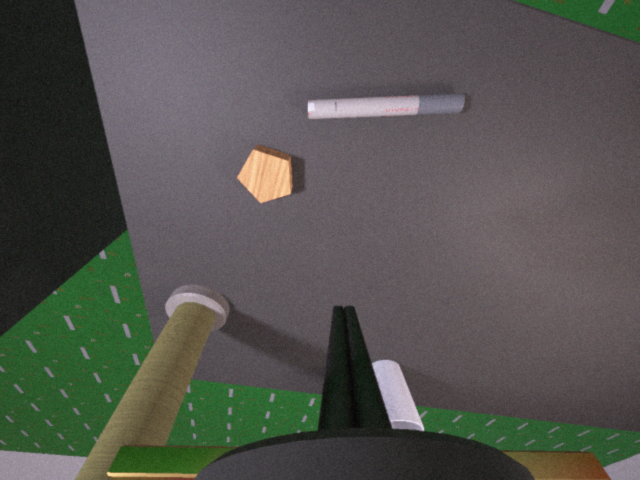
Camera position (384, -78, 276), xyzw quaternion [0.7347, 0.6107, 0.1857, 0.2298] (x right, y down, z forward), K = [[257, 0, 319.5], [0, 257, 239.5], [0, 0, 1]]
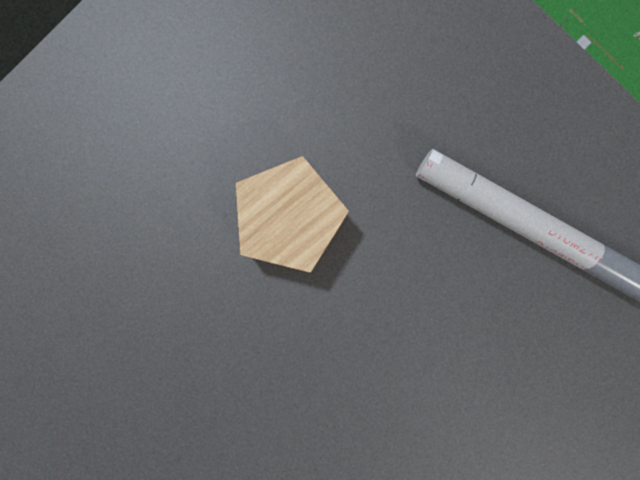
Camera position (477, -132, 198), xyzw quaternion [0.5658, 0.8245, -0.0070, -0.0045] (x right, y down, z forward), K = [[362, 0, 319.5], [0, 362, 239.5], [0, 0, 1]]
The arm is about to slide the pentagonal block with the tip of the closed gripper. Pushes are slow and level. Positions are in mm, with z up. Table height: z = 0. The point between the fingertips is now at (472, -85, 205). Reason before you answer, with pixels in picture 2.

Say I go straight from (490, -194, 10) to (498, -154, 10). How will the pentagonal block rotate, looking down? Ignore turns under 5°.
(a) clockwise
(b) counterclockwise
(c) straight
Center of mass: (289, 217)
Path: (201, 225) to (267, 267)
Looking along the push, its line passes 28 mm right of the center of mass.
Pushing on the right turns it counterclockwise.
Answer: b
